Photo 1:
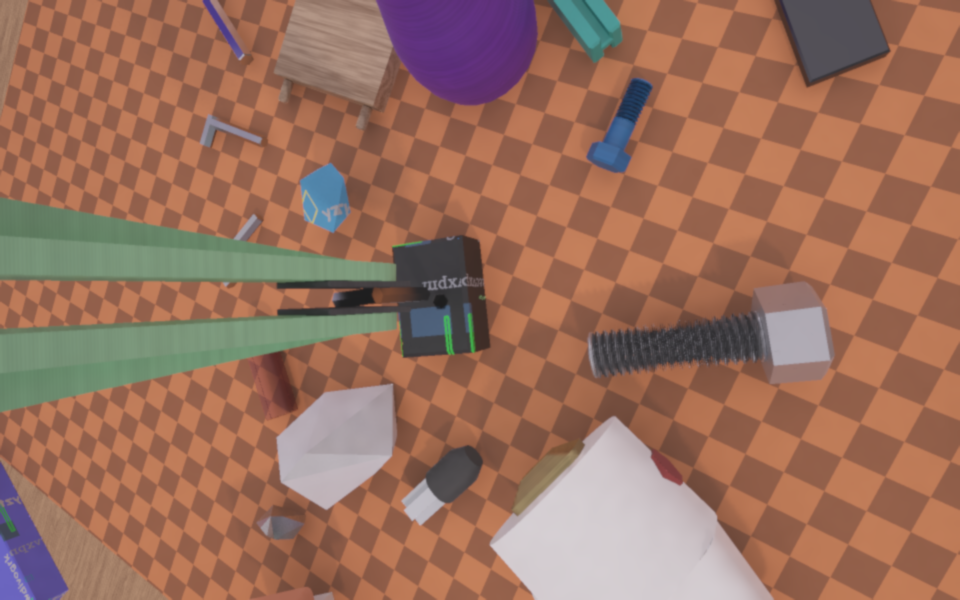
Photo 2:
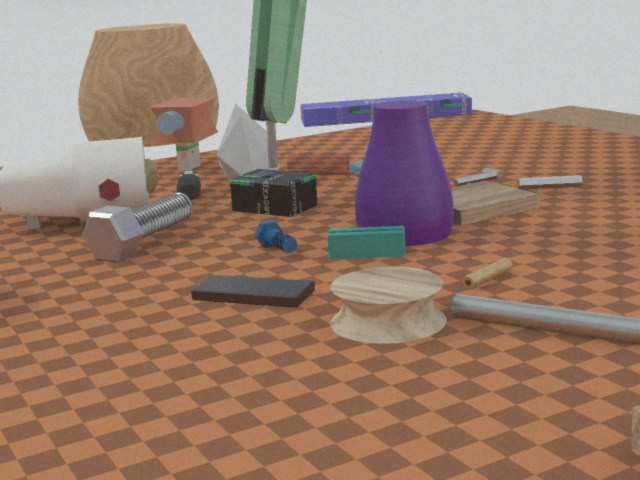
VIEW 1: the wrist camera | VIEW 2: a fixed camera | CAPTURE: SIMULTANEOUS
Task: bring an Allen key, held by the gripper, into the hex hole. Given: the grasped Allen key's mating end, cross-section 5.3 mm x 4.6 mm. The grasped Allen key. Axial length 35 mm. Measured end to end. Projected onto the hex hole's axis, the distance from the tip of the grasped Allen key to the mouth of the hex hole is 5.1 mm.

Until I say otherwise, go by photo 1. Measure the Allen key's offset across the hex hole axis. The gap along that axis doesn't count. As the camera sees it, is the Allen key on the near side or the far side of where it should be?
the far side

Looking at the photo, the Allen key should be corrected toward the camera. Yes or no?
Yes

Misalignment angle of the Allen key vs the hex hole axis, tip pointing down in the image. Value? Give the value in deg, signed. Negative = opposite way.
-1

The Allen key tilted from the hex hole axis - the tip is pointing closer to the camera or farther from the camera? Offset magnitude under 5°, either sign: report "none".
none

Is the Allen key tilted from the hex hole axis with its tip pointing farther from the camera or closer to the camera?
closer
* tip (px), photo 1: (424, 294)
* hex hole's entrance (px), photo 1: (439, 301)
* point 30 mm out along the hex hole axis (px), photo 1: (397, 303)
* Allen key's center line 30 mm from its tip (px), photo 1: (374, 296)
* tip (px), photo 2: (273, 167)
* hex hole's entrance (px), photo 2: (266, 176)
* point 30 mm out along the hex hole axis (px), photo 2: (262, 125)
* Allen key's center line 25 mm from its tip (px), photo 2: (270, 123)
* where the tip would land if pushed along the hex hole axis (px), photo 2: (273, 175)
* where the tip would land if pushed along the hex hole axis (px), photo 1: (430, 294)

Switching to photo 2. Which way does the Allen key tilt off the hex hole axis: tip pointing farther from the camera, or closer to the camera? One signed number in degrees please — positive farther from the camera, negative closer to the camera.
-3
